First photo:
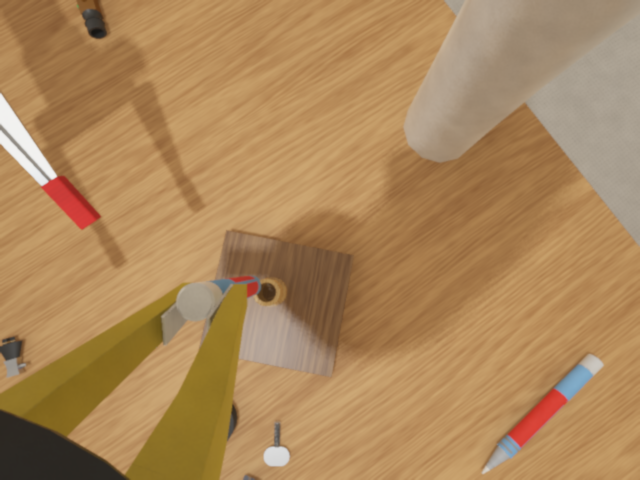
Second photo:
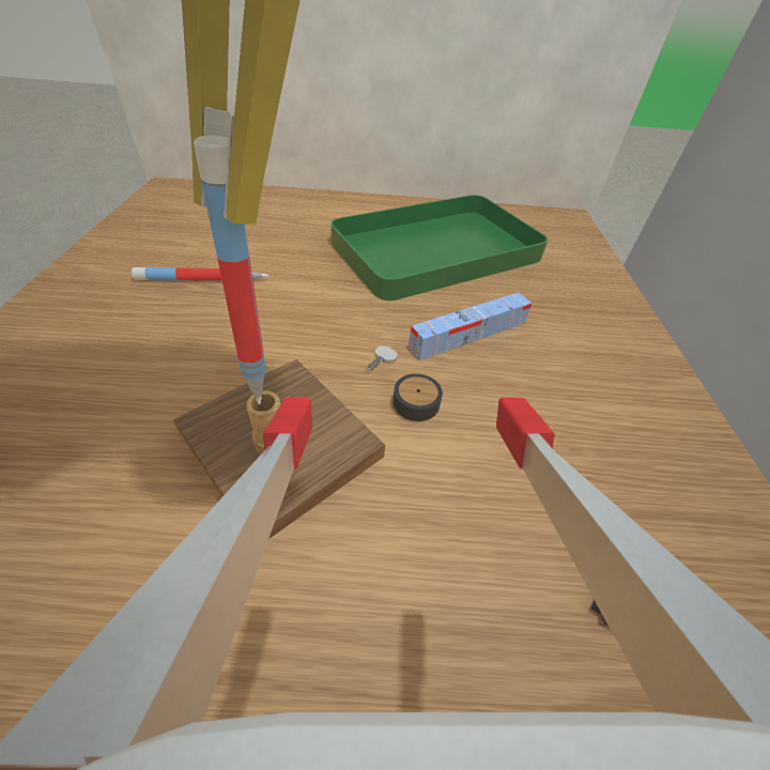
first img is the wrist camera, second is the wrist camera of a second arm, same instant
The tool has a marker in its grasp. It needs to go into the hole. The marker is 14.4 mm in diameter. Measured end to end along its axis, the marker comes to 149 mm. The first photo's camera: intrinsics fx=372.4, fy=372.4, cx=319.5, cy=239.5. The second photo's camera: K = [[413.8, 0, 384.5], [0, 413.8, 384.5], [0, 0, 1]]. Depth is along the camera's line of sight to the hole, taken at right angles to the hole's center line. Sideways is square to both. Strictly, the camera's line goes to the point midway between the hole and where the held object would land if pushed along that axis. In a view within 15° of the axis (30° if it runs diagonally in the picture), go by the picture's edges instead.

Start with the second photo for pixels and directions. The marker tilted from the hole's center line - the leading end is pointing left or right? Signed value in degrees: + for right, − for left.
-3
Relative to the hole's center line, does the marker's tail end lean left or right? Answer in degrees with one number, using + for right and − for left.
3
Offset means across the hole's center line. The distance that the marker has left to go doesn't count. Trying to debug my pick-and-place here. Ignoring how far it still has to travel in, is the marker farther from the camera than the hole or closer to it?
Closer
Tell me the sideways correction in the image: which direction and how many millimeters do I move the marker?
Right, 2.4 mm
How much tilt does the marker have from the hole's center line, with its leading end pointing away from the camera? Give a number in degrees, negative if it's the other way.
-2
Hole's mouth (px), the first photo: [266, 292]
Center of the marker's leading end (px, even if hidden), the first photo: [256, 283]
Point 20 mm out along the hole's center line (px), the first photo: [262, 292]
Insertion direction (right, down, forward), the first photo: [-0.01, 0.13, 0.99]
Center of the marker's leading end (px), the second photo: [259, 403]
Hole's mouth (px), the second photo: [263, 402]
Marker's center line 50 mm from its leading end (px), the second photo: [248, 341]
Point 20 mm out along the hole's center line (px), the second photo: [258, 381]
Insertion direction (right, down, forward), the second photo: [-0.06, 0.69, 0.72]
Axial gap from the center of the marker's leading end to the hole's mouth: 9.4 mm
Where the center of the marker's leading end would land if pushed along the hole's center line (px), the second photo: [261, 412]
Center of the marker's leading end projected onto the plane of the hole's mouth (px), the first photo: [258, 284]
